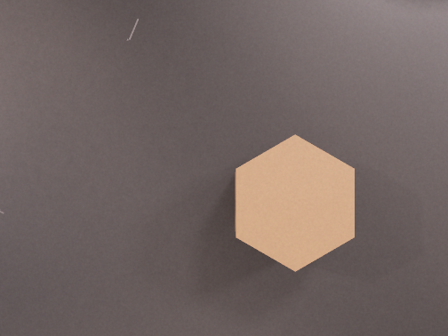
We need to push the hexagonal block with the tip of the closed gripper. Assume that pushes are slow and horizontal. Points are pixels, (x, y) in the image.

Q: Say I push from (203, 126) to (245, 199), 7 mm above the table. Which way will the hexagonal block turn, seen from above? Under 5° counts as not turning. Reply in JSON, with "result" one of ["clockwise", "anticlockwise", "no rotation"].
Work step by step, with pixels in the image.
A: In the image, it goes mostly down.
The center of mass is at (289, 202).
The push's line passes left of the center of mass.
Pushing down, left of the center of mass, turns it counterclockwise.
Answer: {"result": "anticlockwise"}
